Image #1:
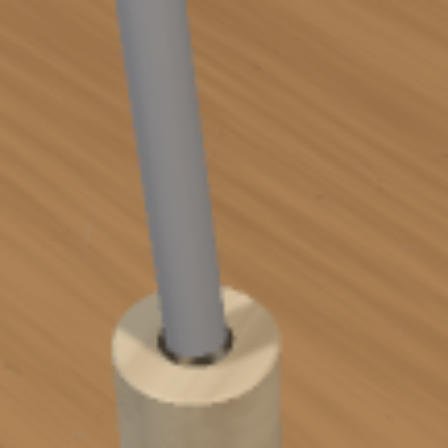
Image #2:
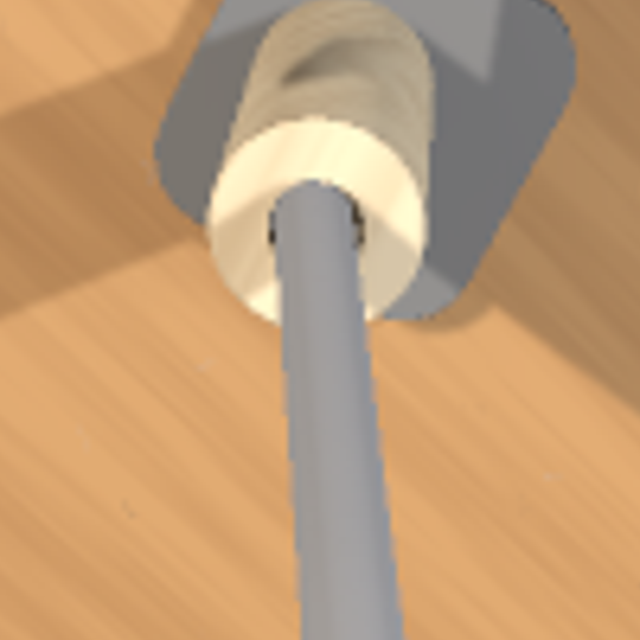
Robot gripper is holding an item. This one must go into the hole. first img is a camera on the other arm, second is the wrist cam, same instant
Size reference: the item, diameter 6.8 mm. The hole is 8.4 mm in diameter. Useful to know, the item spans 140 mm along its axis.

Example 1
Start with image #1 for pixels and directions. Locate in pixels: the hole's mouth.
(195, 340)
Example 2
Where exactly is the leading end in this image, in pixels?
(196, 337)
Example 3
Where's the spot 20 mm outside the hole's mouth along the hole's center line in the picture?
(188, 204)
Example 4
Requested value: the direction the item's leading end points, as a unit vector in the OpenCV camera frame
[0.11, 0.80, 0.60]
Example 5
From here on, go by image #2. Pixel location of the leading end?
(312, 218)
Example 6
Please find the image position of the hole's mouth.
(316, 229)
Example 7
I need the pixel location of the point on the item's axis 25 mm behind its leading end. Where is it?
(324, 339)
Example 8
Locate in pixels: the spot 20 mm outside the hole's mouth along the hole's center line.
(305, 290)
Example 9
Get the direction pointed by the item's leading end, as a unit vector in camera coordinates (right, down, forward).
[-0.08, -0.55, 0.83]
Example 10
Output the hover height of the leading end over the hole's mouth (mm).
2
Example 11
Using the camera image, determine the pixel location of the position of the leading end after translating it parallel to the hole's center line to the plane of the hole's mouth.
(313, 213)
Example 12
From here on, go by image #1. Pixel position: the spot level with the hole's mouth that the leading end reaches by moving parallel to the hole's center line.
(196, 349)
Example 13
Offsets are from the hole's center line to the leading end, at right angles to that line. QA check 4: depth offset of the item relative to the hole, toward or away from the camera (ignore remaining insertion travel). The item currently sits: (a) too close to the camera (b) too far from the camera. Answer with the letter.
a
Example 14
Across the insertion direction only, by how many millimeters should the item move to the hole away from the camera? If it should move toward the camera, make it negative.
+1 mm
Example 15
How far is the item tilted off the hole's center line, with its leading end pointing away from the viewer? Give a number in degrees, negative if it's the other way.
-9
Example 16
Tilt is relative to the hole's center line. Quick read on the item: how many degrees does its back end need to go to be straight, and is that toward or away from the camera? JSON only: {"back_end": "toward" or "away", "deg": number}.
{"back_end": "toward", "deg": 9}
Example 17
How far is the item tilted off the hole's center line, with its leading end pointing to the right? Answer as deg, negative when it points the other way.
4
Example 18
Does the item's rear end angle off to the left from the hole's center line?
yes
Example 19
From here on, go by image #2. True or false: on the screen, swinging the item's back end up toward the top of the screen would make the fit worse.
False
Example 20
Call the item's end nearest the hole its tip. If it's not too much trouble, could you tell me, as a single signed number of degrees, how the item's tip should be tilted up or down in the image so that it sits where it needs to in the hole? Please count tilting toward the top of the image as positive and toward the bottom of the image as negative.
-8°
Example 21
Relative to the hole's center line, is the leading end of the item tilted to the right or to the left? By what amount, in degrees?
5° left
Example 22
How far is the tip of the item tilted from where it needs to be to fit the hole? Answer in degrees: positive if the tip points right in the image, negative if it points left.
-5°
